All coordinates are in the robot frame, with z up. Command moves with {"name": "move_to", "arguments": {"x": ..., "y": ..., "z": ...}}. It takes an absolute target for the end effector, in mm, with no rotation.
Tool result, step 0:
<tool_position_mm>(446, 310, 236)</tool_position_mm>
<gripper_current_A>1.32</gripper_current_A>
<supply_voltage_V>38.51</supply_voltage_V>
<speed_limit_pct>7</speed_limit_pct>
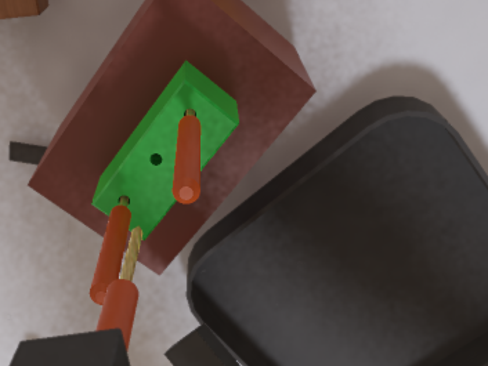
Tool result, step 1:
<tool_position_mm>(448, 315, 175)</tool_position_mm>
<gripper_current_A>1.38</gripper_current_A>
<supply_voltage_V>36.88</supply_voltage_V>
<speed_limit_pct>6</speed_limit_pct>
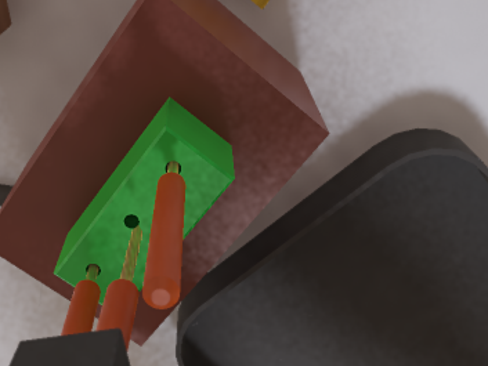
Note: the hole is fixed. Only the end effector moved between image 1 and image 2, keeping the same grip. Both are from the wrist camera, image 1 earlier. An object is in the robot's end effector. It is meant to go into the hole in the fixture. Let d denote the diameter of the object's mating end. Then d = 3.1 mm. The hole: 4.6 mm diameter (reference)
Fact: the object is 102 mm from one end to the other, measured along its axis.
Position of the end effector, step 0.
(446, 310, 236)
